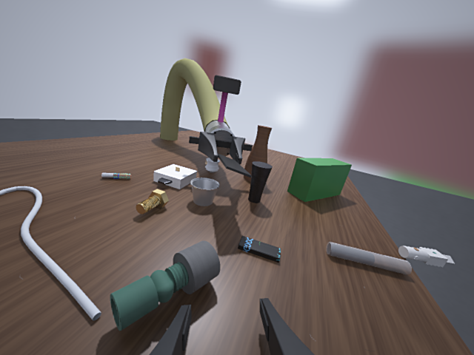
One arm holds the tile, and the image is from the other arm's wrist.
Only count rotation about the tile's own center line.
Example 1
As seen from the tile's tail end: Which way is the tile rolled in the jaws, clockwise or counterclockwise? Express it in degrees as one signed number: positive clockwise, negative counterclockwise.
-14.8
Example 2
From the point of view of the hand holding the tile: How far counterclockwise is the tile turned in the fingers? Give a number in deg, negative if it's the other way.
14.8
